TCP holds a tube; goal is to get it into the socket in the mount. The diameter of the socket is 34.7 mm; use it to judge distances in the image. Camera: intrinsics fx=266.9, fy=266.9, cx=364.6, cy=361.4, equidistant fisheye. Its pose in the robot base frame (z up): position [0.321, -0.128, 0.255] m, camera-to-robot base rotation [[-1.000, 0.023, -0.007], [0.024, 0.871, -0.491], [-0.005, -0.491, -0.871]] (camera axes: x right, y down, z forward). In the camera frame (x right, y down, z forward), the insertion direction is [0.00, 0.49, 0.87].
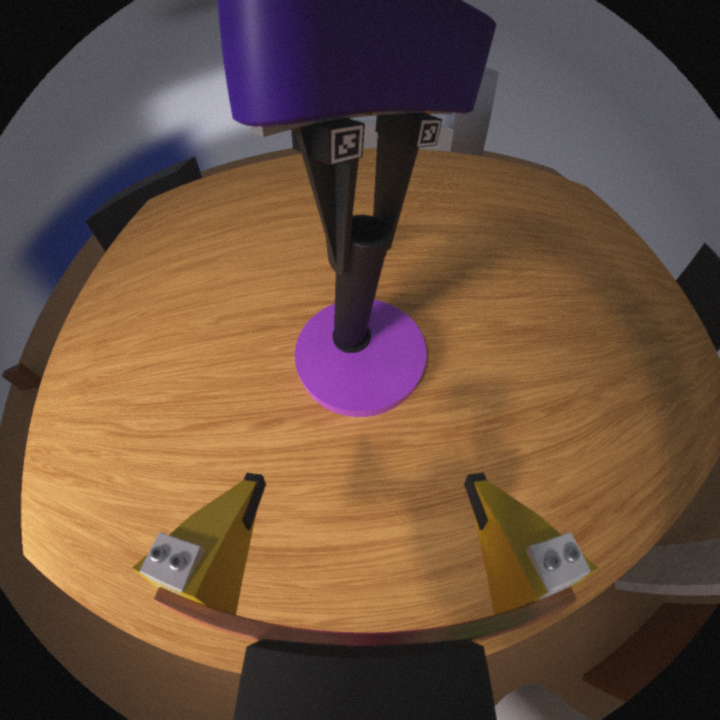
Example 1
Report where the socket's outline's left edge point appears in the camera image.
[335, 335]

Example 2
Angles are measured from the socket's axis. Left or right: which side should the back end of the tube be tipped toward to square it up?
Left

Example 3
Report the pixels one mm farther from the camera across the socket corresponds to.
0.8

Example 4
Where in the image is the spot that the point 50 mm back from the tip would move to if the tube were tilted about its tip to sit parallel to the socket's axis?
[346, 301]

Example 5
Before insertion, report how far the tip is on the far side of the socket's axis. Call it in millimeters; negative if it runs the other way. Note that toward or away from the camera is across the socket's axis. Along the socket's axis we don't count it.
-1.4

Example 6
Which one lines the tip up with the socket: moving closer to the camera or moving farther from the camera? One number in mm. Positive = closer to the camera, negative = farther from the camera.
-1.4

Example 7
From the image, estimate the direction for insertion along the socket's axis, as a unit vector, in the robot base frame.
[0.00, 0.00, -1.00]

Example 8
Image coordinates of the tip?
[349, 333]

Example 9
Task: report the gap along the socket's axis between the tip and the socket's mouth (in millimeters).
3.4 mm

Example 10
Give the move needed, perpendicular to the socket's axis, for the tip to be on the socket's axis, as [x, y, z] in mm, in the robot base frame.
[-2.1, -1.6, 0.0]

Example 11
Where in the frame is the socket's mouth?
[351, 334]

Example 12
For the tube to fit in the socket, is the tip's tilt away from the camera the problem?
Yes

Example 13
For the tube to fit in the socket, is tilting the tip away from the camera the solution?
No
